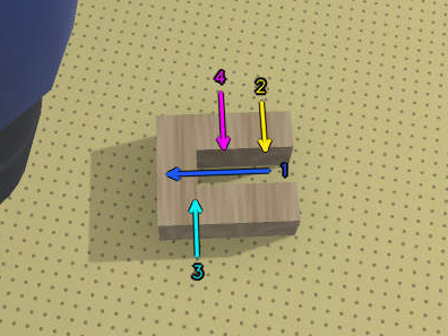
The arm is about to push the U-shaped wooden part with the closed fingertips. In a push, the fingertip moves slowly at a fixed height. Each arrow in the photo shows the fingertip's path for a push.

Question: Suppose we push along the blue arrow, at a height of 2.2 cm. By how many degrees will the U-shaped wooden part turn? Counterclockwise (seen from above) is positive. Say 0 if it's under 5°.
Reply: 0
